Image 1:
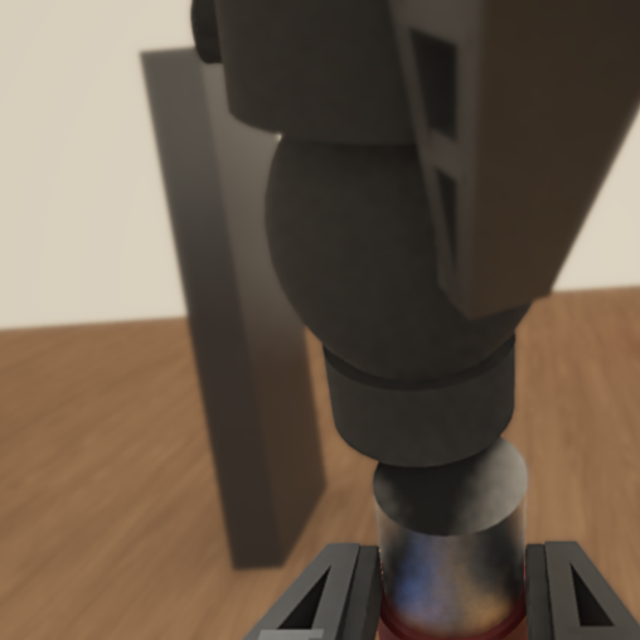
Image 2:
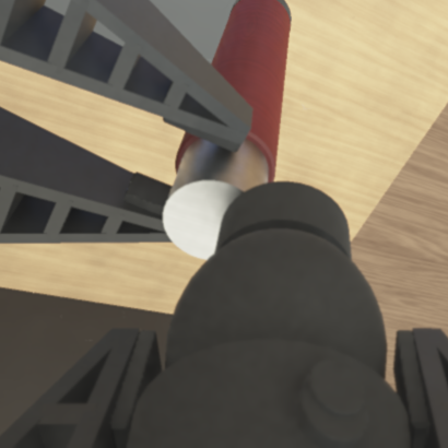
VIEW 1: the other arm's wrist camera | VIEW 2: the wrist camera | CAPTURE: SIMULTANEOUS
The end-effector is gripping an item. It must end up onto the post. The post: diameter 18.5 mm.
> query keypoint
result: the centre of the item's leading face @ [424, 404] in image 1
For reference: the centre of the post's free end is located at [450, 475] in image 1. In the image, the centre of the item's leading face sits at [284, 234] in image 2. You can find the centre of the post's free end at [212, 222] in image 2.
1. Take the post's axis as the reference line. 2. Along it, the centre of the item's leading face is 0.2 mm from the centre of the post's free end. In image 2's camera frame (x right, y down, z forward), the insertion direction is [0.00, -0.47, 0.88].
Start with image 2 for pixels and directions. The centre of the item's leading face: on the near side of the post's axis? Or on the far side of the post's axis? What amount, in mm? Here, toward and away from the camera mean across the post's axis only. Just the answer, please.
0.4 mm to the far side

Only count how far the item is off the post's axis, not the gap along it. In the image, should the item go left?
Yes

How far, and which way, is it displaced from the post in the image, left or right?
13.7 mm right
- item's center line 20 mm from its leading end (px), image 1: [416, 274]
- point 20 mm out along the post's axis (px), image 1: [444, 334]
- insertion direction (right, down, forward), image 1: [0.00, 0.87, 0.50]
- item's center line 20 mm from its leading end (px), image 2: [279, 312]
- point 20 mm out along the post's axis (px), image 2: [194, 299]
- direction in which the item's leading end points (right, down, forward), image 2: [-0.01, -0.46, 0.89]
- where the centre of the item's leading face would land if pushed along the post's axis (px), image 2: [284, 233]
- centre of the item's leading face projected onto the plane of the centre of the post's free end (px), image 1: [424, 405]

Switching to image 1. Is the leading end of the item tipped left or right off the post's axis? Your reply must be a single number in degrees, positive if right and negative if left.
0
